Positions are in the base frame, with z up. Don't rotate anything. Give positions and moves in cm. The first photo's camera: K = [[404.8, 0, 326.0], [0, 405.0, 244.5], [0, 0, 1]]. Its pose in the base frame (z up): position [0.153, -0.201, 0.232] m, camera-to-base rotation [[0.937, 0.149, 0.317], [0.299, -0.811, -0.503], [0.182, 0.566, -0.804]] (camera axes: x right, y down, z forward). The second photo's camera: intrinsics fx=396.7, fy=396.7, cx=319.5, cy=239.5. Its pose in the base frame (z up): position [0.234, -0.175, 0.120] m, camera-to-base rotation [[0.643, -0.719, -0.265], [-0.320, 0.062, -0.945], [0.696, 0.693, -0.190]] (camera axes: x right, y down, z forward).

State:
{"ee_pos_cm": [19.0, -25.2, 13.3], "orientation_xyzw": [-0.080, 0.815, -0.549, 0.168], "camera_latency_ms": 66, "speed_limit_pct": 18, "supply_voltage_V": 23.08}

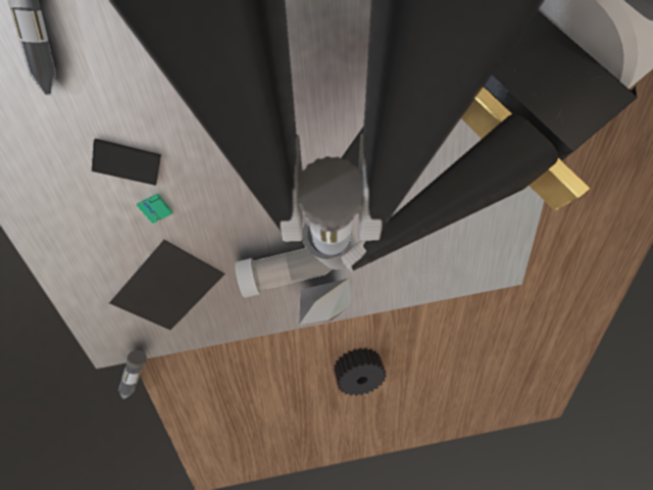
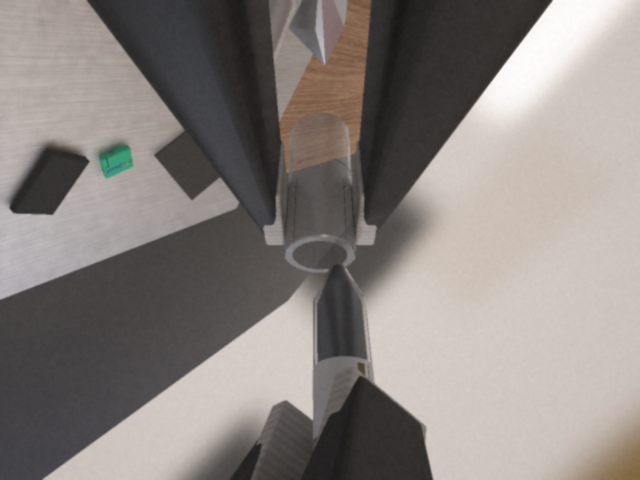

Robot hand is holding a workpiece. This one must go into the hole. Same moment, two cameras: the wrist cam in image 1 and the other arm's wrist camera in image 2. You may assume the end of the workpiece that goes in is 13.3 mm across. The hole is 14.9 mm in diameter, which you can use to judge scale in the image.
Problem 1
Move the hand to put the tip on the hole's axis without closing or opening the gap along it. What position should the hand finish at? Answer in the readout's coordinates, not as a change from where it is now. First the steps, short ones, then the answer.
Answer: Now at [19.0, -25.2, 13.3]
Move by [-0.2, 0.2, -0.3]
x: 19.0 - 0.2 = 18.8
y: -25.2 + 0.2 = -25.0
z: 13.3 - 0.3 = 13.0
Final answer: [18.8, -25.0, 13.0]
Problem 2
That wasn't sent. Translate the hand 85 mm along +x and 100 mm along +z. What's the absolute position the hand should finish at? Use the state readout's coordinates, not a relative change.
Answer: [27.5, -25.2, 23.3]
